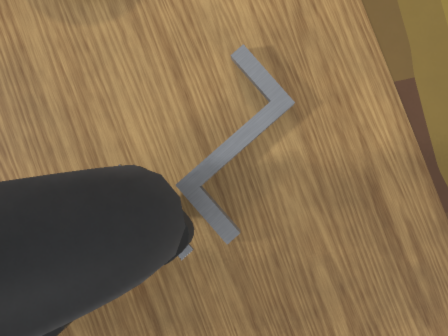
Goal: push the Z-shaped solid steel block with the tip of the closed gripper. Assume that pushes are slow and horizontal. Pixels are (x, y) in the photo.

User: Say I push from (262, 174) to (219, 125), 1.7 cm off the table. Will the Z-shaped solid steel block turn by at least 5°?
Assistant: No.
